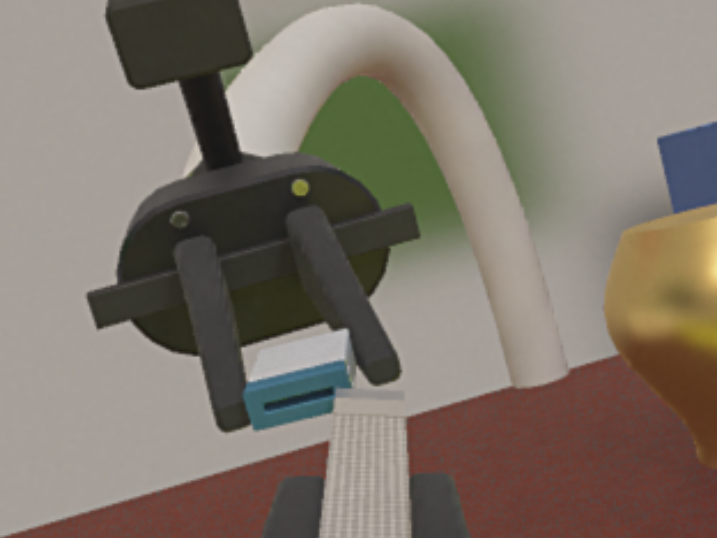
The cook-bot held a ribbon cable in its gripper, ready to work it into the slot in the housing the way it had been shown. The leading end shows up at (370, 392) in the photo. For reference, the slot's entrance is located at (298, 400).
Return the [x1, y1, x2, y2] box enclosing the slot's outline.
[263, 388, 333, 412]

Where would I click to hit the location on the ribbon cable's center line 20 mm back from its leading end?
(368, 446)

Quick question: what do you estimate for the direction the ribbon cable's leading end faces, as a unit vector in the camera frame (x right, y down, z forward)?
[-0.06, -0.28, 0.96]

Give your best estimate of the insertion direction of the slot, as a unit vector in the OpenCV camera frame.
[-0.06, -0.24, 0.97]

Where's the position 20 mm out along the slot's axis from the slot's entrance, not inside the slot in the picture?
(287, 450)

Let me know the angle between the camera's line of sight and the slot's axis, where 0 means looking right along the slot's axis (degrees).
21

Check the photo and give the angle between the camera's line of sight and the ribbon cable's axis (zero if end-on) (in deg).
23

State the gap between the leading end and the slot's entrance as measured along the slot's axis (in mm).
1.6

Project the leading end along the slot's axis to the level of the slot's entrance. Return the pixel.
(370, 388)

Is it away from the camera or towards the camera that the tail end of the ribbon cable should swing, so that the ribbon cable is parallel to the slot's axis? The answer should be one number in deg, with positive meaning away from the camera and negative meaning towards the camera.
-2

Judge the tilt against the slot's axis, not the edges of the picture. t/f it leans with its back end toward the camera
false

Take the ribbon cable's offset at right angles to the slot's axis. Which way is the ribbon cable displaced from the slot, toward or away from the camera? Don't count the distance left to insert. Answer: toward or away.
toward

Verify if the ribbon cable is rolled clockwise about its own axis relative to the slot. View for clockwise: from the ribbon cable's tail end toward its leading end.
yes

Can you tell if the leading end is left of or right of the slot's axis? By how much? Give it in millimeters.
11.3 mm right

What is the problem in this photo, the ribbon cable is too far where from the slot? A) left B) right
B

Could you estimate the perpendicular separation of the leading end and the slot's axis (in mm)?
11.8
